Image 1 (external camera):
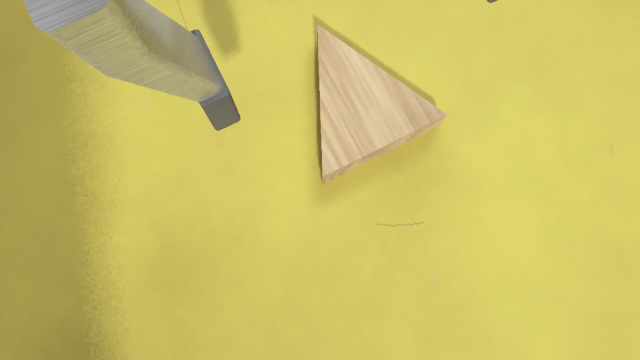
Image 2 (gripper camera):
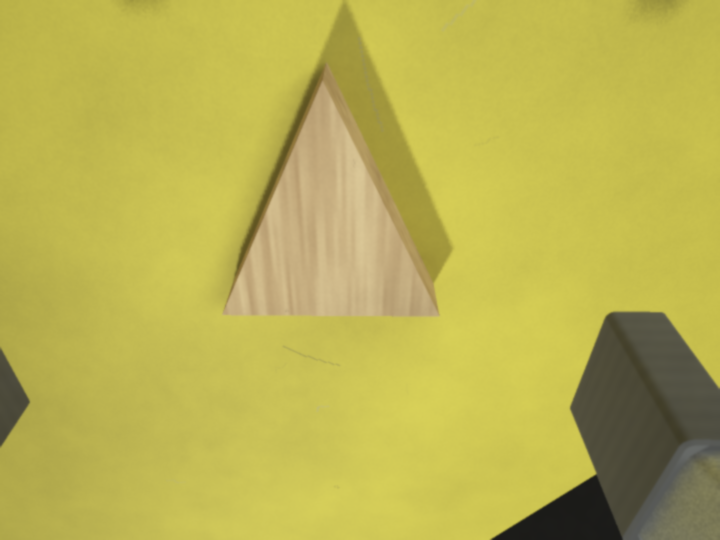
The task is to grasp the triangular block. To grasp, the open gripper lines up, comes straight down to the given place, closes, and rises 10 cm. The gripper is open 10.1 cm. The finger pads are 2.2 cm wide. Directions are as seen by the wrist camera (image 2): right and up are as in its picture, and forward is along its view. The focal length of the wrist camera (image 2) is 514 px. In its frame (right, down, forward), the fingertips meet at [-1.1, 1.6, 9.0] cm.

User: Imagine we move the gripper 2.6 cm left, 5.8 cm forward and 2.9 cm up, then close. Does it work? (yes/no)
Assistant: no
